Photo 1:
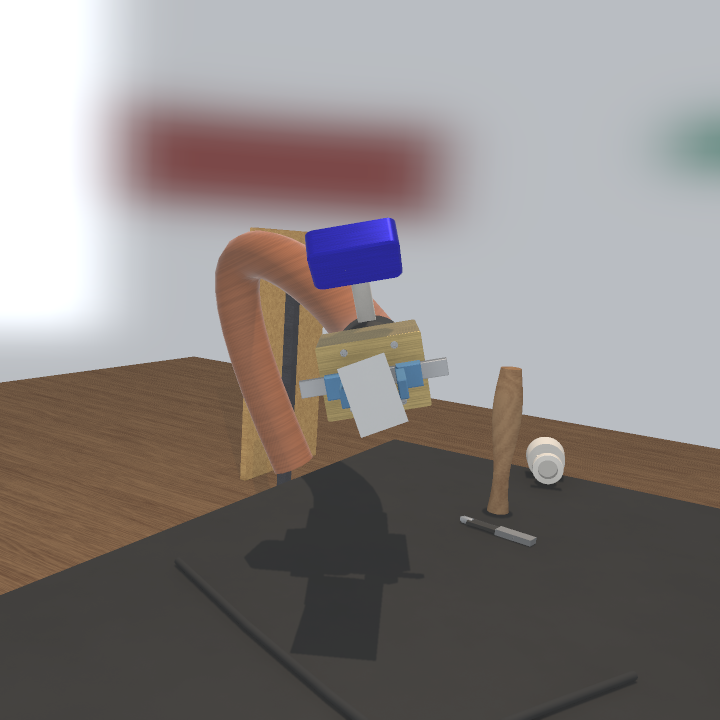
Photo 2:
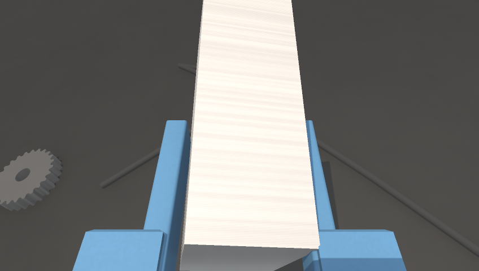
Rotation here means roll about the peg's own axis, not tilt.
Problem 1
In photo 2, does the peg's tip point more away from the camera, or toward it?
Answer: Away
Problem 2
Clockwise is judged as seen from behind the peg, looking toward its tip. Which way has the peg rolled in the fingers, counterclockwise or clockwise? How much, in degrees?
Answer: Clockwise, 10°
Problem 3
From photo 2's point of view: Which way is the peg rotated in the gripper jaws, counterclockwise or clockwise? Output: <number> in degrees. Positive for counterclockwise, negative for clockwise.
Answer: -10
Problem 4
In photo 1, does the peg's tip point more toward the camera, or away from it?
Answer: Toward
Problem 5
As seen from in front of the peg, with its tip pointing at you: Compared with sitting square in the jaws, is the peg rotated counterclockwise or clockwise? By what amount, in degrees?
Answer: Counterclockwise, 10°
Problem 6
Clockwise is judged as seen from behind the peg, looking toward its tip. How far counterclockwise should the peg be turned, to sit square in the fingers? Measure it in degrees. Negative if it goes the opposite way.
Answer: 10
